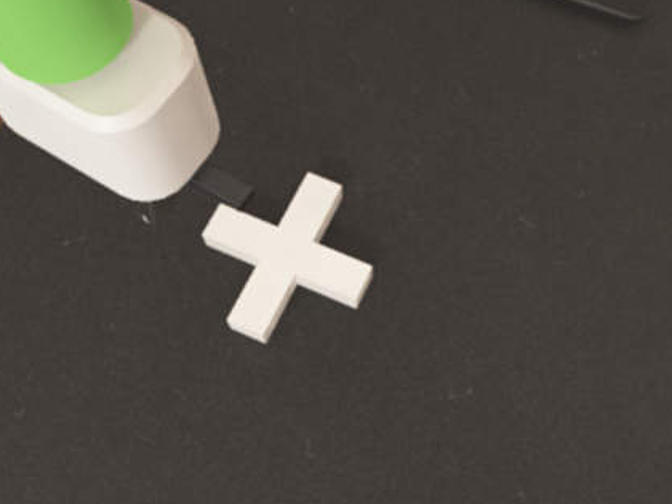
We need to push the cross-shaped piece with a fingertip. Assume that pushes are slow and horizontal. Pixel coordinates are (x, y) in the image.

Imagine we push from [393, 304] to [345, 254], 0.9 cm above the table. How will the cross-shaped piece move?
It slides, and turns counterclockwise by about 10° (seen from above).
